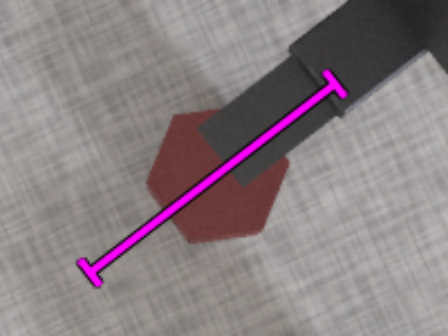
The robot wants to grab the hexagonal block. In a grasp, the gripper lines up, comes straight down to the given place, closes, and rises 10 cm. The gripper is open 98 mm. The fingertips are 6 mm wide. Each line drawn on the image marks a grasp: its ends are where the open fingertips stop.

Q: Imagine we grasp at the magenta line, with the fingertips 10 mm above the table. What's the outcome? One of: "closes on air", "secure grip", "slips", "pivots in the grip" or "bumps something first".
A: secure grip
